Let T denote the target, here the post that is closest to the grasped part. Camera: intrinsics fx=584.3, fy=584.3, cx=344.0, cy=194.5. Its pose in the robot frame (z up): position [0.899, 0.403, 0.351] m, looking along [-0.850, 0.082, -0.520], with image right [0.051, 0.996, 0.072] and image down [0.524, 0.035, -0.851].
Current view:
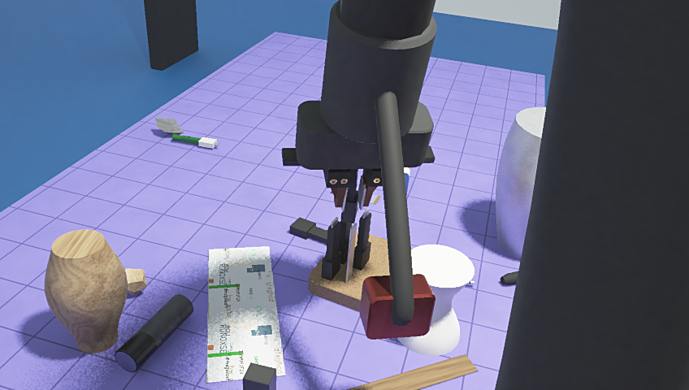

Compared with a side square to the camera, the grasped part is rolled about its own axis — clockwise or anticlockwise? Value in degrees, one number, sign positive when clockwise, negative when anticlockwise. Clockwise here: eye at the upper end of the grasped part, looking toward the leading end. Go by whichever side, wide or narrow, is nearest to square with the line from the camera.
5
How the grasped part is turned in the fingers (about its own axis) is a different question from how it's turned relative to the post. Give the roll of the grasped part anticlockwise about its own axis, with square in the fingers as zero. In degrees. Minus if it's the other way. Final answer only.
-18
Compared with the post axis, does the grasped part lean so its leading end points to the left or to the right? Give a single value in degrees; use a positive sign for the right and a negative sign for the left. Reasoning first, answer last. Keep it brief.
Leading end at x=349, y=216
30 mm back along its center line: x=352, y=185
If it were straight, that would be at x=352, y=185
The difference has a component of 0.0 px to the left
At about 1.24 px/mm, that's 0.0 / 1.24 = 0.0 mm
Its upper end leans asin(0.0 / 30) = 0° that way
=> 0
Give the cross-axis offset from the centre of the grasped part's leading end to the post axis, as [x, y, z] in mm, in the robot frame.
[-0.6, 4.2, 0.0]
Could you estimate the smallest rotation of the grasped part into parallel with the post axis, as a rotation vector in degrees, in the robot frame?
[0, 0, 0]
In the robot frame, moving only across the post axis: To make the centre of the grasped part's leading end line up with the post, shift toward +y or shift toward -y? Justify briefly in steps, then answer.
Move to the right ≈ 4.1 mm, along [0.11, 0.99, 0.00]
Move away from the viewer ≈ 1.1 mm, along [-0.99, 0.11, 0.00]
y: 4.1 × 0.99 + 1.1 × 0.11 = 4.2 mm
=> +y
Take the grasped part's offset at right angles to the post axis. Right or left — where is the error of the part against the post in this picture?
Left
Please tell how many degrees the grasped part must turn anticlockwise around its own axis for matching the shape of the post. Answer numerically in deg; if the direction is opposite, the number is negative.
-17
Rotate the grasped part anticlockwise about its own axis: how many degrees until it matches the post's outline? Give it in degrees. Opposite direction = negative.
-17
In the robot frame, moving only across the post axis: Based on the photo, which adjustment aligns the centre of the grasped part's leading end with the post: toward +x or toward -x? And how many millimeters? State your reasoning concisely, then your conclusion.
Move to the right ≈ 4.1 mm, along [0.11, 0.99, 0.00]
Move away from the viewer ≈ 1.1 mm, along [-0.99, 0.11, 0.00]
x: 4.1 × 0.11 + 1.1 × -0.99 = -0.6 mm
=> -x, 0.6 mm
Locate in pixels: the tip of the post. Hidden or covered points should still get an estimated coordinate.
x=353, y=226
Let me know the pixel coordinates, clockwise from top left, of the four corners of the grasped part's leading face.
x=345, y=209, x=357, y=211, x=354, y=223, x=341, y=222
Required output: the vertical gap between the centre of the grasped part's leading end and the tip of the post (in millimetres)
10.0 mm
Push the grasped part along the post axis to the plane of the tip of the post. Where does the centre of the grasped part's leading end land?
x=348, y=226
